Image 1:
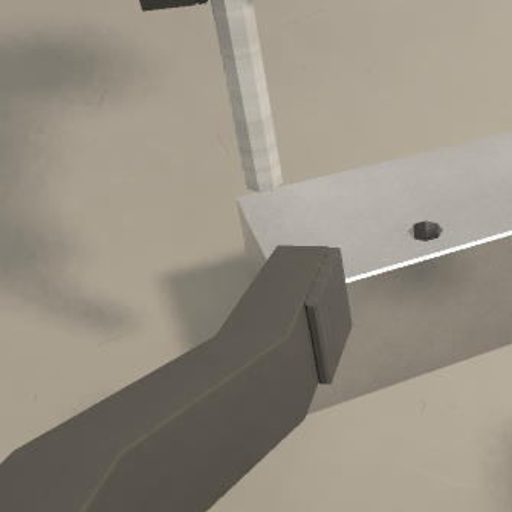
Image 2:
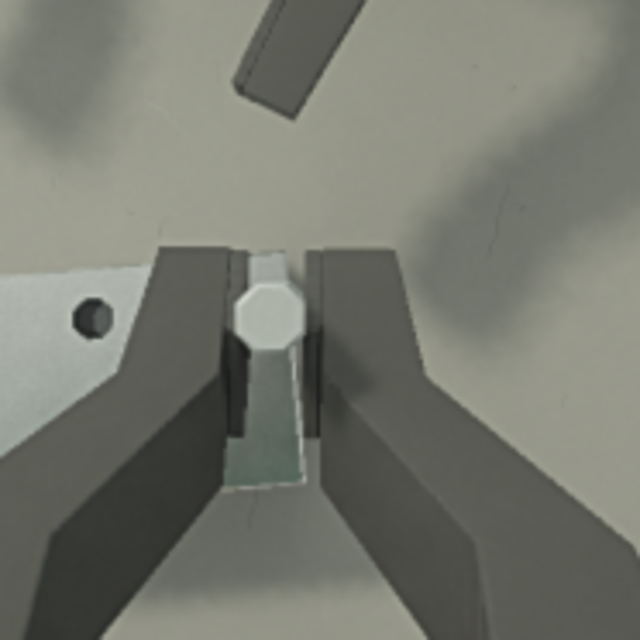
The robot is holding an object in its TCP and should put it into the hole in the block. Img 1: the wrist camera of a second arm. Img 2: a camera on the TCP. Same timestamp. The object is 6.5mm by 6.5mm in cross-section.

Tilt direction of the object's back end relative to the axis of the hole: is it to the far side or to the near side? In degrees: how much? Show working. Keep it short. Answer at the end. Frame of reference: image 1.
Tip at (264, 183)
30 mm back along its center line: (237, 35)
If it were straight, that would be at (240, 38)
The difference has a component of 3.7 px to the far side
At about 2.53 px/mm, that's 3.7 / 2.53 = 1.5 mm
Its back end leans asin(1.5 / 30) = 3° that way, so its tip points to the near side
Answer: far side, 3°
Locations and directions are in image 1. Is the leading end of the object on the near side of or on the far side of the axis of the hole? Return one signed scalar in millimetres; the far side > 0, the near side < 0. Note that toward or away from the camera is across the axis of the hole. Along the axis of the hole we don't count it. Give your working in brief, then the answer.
Tip at (264, 183), hole at (425, 230)
Gap along the axis ≈ 21.0 mm
Pushed straight in, it lands at (278, 269)
Its miss has a component of 23.1 px to the near side
Scale that way ≈ 2.91 px/mm
Offset = 23.1 / 2.91 = 7.9 mm
Answer: -7.9
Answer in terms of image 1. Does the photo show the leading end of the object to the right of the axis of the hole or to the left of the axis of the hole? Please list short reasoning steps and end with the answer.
Tip at (264, 183), hole at (425, 230)
Gap along the axis ≈ 21.0 mm
Pushed straight in, it lands at (278, 269)
Its miss has a component of 150.2 px left
Scale that way ≈ 4.91 px/mm
Offset = 150.2 / 4.91 = 30.6 mm
Answer: left
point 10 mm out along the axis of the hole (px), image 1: (423, 192)
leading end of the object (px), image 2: (280, 301)
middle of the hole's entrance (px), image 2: (93, 318)
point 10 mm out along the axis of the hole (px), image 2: (83, 317)
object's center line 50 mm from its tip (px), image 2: (274, 311)
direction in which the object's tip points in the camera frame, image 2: [0.02, 0.05, 1.00]
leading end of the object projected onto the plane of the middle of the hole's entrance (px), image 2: (282, 305)
